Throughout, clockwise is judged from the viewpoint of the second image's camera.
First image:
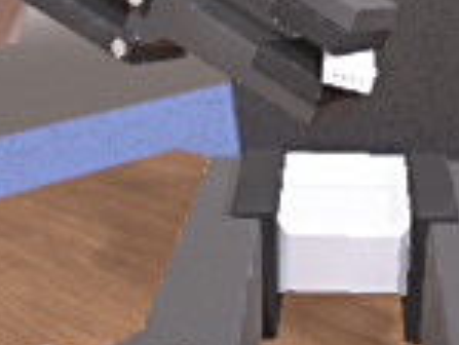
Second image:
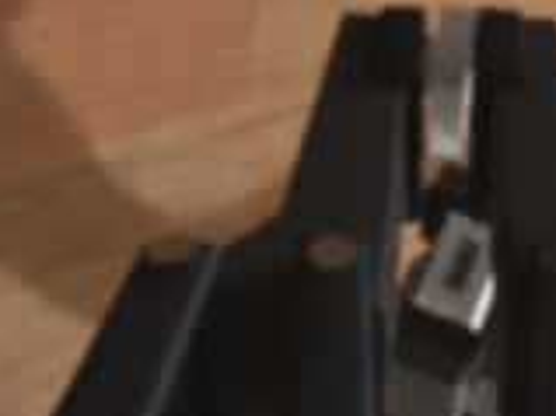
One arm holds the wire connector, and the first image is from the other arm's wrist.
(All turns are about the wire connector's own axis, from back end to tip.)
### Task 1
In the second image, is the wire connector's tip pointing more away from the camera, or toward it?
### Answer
Away
